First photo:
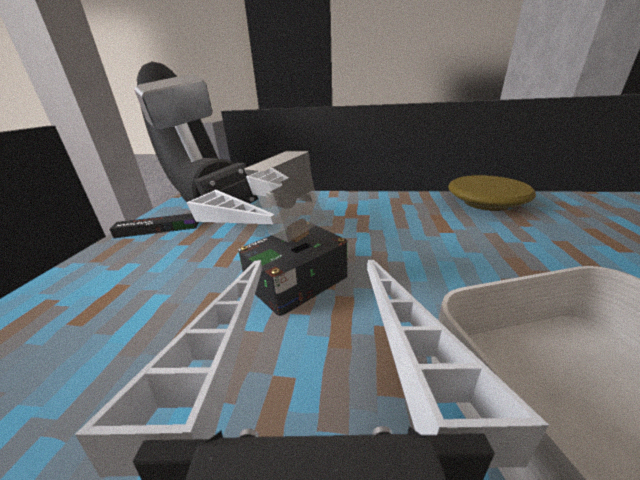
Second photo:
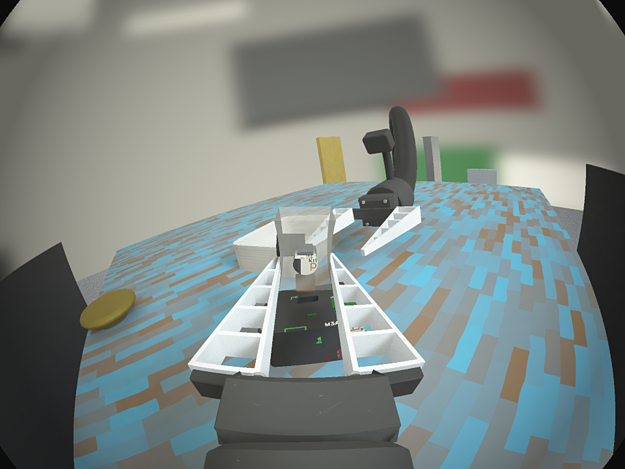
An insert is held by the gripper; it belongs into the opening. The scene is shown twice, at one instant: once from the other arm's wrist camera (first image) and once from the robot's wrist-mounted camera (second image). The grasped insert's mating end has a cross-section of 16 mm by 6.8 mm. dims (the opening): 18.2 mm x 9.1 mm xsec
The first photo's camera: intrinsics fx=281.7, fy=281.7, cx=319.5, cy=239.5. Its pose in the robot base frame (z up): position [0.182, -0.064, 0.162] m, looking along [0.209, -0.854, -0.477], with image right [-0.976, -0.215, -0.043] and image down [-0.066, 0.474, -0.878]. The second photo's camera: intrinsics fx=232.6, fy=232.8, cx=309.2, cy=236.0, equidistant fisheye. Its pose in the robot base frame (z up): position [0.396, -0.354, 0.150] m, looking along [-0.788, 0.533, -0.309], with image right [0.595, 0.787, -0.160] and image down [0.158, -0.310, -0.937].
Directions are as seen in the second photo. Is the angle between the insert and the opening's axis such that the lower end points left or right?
Left
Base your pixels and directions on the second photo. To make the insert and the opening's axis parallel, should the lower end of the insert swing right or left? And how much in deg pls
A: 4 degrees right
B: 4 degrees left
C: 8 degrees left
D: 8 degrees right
D
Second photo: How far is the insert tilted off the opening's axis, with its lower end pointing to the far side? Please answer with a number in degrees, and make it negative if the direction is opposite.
8
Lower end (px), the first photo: (300, 237)
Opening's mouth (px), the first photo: (301, 247)
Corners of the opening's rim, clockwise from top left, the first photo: (289, 249), (306, 242), (312, 246), (296, 253)
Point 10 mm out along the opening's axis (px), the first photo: (300, 237)
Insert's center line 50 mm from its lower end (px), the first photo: (282, 182)
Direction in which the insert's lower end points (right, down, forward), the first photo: [0.24, 0.84, 0.48]
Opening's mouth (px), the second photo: (307, 299)
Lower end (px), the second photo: (305, 289)
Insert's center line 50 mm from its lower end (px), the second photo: (305, 235)
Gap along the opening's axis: 10.7 mm
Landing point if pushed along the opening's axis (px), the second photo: (307, 299)
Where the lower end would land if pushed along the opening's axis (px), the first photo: (301, 247)
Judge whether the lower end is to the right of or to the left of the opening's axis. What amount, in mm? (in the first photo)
Right, 0.1 mm
